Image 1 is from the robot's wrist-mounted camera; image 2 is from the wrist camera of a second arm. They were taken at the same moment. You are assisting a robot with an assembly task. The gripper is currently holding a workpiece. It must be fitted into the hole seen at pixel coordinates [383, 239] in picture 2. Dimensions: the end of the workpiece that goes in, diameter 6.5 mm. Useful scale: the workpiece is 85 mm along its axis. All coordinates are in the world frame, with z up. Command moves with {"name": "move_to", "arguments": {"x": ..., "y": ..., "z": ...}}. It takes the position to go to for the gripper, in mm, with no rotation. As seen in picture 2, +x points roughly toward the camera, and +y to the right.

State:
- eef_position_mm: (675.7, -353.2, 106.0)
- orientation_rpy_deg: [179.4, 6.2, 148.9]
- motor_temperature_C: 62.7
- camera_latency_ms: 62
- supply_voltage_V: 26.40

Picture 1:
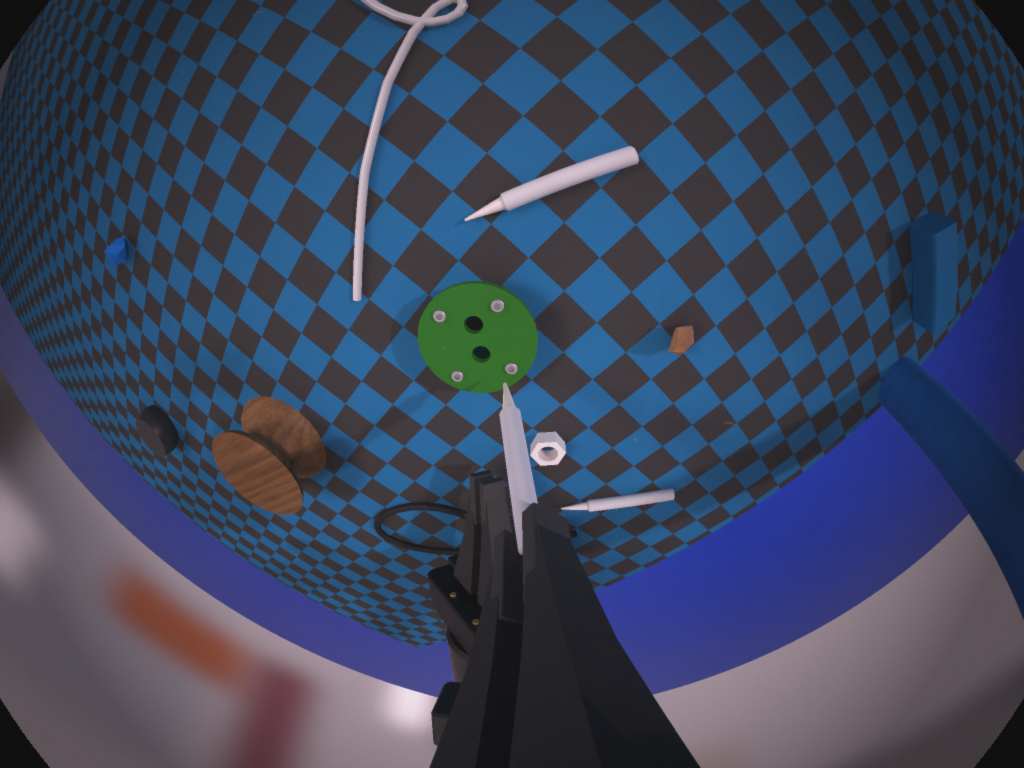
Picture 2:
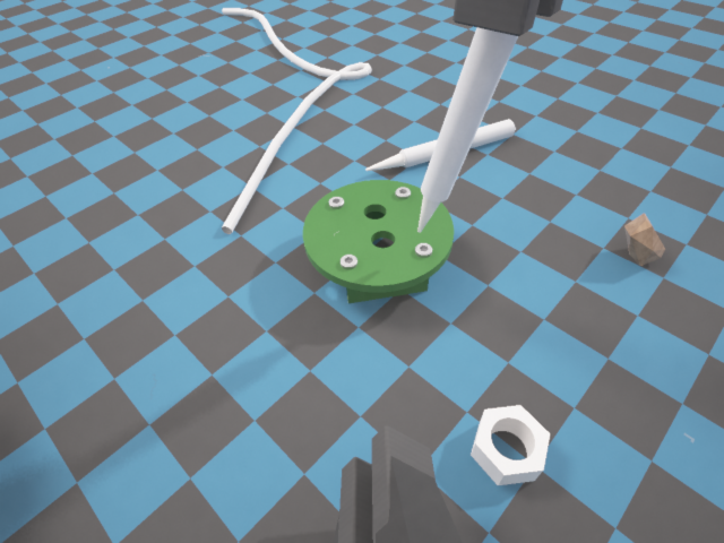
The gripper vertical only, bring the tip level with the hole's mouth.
{"name": "move_to", "arguments": {"x": 675.7, "y": -353.2, "z": 93.5}}
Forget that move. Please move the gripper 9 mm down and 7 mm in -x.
{"name": "move_to", "arguments": {"x": 668.7, "y": -353.2, "z": 97.0}}
